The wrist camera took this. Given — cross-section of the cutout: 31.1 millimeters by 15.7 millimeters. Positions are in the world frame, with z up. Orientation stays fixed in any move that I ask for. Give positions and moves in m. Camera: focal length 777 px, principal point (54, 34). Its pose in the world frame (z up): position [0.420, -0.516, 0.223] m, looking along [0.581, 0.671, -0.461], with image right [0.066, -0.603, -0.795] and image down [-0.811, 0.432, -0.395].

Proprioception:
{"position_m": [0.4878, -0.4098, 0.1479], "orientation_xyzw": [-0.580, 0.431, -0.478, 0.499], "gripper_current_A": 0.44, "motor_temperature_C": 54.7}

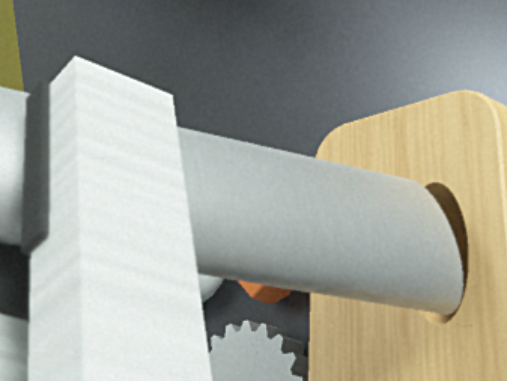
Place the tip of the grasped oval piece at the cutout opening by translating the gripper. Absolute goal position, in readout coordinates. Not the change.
[0.4879, -0.4091, 0.1422]
